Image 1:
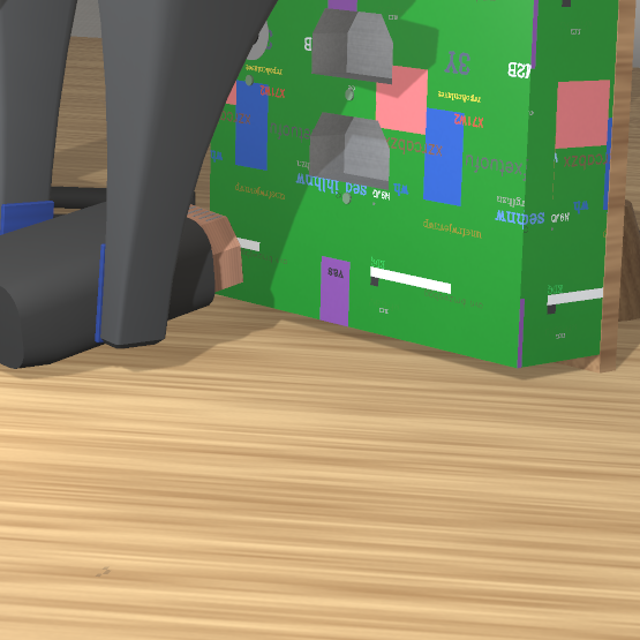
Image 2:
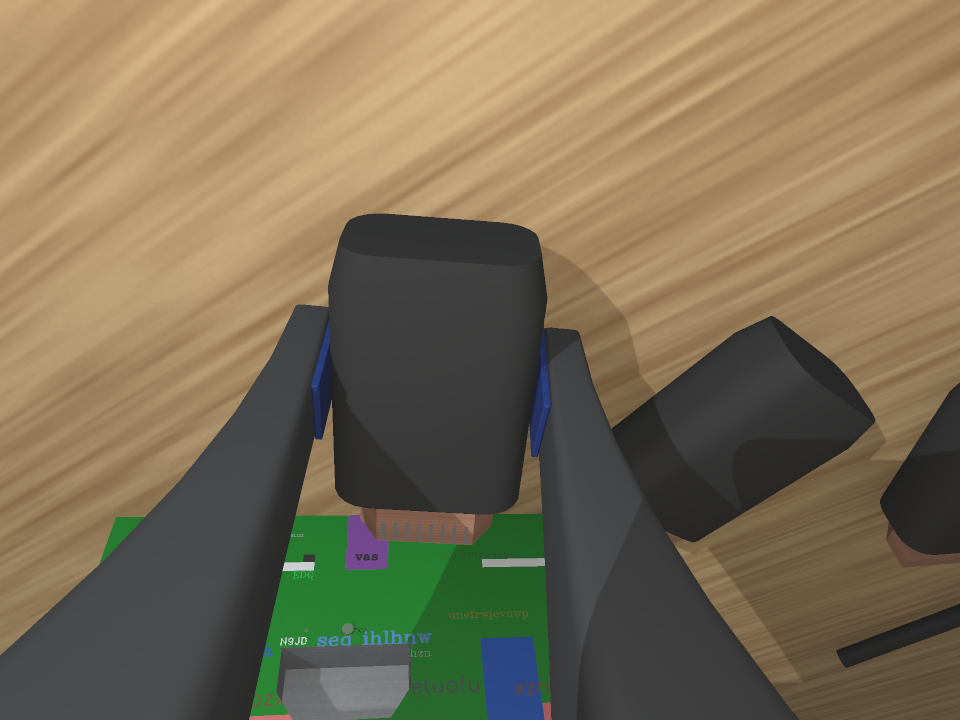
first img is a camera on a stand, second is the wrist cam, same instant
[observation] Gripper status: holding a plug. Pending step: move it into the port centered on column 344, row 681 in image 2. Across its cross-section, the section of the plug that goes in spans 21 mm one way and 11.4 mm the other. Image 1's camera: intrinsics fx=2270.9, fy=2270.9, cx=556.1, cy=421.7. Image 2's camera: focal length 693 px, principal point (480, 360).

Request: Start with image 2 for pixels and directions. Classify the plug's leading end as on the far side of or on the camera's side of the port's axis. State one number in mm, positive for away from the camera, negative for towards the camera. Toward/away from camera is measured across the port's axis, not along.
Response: 16.1
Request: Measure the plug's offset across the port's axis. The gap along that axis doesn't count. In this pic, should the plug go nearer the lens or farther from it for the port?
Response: Nearer
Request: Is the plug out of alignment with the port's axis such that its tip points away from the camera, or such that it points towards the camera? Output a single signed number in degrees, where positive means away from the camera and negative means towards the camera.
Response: -11
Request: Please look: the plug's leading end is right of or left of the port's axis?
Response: right
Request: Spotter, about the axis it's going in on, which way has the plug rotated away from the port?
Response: Clockwise
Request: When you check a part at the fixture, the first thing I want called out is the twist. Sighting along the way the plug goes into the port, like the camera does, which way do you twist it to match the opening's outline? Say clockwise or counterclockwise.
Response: counterclockwise
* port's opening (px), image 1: (349, 149)
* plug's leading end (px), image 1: (203, 237)
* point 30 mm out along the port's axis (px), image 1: (216, 158)
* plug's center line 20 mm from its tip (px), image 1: (112, 268)
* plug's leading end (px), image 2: (426, 517)
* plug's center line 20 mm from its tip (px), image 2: (432, 416)
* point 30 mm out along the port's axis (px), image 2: (340, 586)
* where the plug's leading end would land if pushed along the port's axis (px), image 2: (419, 589)
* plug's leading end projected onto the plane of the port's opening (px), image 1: (301, 228)
